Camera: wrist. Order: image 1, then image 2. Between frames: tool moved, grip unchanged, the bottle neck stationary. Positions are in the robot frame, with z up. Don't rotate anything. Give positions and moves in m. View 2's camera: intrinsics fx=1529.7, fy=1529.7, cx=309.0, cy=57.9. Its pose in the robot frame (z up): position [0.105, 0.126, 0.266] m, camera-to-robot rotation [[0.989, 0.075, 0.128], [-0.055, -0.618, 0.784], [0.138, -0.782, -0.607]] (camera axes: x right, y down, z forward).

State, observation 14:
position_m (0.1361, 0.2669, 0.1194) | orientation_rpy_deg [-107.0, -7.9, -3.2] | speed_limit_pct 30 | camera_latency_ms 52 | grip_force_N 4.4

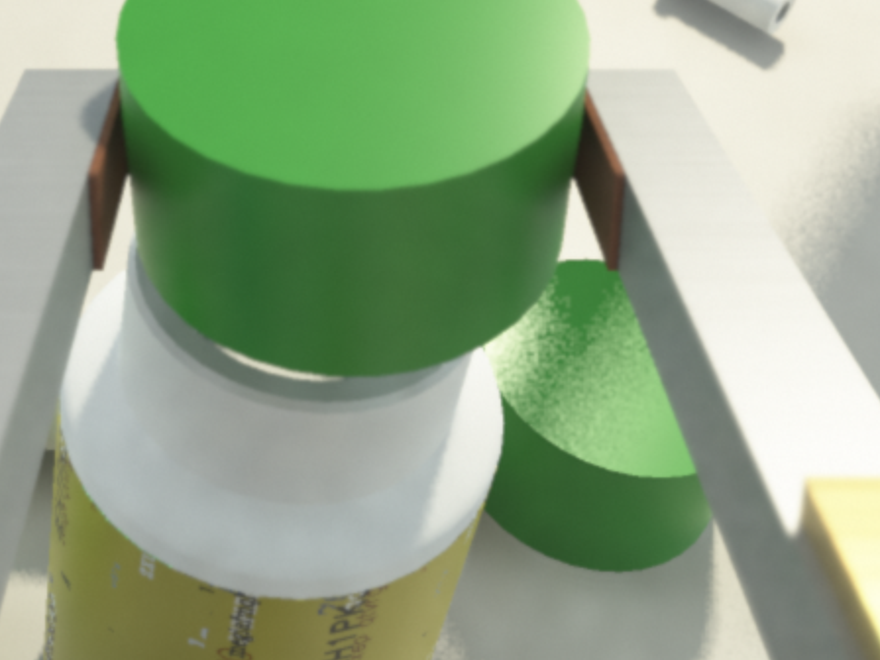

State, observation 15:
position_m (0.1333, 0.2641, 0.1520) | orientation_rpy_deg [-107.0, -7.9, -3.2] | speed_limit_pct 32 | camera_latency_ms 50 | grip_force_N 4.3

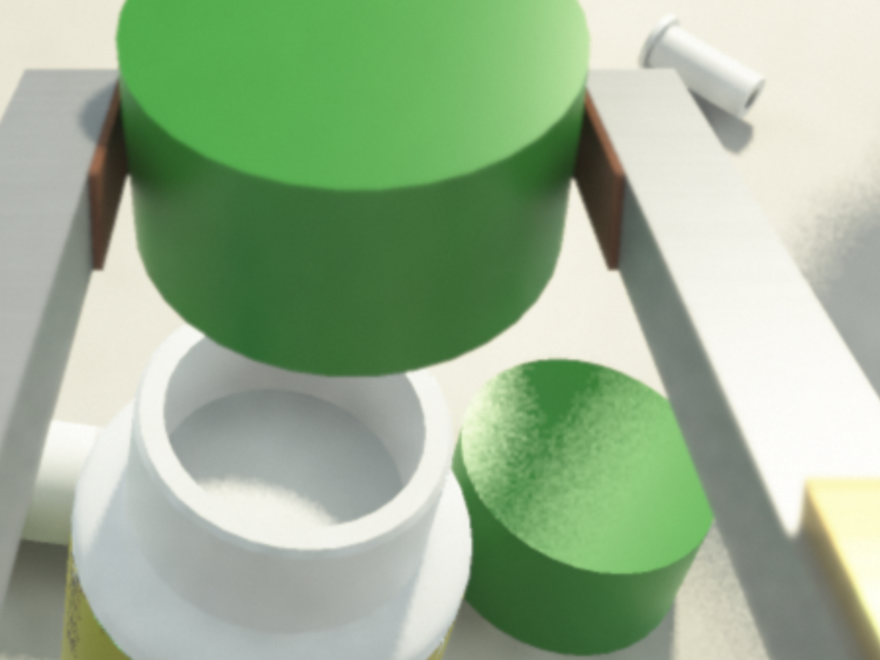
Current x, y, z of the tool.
(0.1333, 0.2641, 0.1520)
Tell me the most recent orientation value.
[-107.0, -7.9, -3.2]
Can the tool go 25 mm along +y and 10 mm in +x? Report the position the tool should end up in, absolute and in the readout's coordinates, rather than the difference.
(0.1433, 0.2891, 0.1520)
